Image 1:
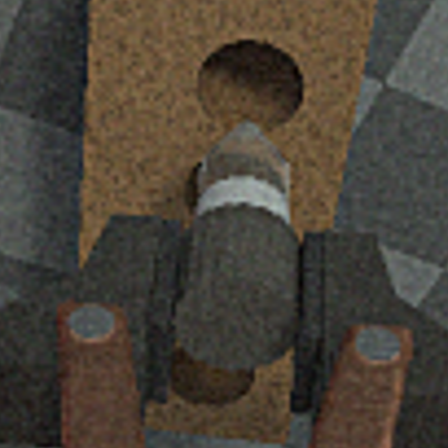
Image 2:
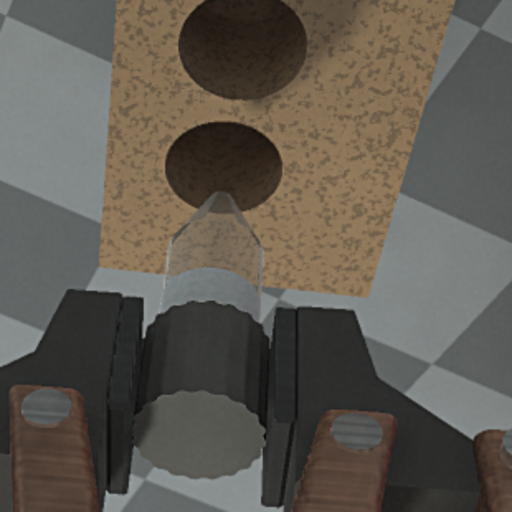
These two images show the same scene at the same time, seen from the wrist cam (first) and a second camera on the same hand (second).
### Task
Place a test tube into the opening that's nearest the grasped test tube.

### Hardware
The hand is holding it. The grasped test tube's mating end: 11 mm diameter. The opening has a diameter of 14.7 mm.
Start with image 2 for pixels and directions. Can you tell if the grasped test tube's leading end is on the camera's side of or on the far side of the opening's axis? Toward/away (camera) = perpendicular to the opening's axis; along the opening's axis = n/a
camera's side
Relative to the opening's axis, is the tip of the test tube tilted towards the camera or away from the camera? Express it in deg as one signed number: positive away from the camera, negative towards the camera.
1.5
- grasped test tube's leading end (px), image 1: [246, 130]
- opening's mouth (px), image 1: [249, 88]
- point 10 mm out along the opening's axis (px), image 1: [246, 126]
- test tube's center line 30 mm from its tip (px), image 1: [238, 279]
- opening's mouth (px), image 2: [223, 169]
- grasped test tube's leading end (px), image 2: [221, 200]
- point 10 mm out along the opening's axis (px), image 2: [219, 222]
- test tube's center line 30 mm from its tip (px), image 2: [203, 382]
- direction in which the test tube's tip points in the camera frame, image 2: [0.12, -0.73, 0.67]
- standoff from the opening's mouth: 8.0 mm
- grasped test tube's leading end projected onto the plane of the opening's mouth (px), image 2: [224, 158]
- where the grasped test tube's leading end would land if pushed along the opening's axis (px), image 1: [249, 99]
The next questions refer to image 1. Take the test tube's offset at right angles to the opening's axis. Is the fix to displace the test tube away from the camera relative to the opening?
No
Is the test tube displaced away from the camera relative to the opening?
Yes
